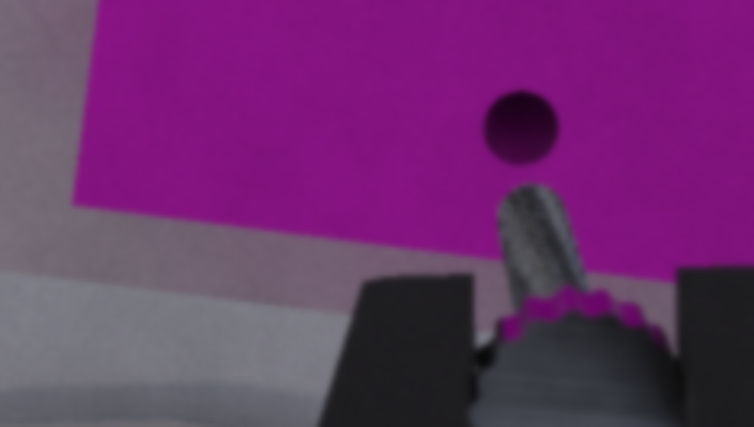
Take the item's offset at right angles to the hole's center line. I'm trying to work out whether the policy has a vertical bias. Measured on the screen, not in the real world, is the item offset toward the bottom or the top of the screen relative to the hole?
Top
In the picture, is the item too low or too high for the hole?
It's too high in the picture.
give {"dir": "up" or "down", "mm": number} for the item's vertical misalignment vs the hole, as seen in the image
{"dir": "up", "mm": 1.4}
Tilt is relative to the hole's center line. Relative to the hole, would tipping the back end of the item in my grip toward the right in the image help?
No
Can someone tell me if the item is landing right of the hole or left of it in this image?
It's landing right of it.
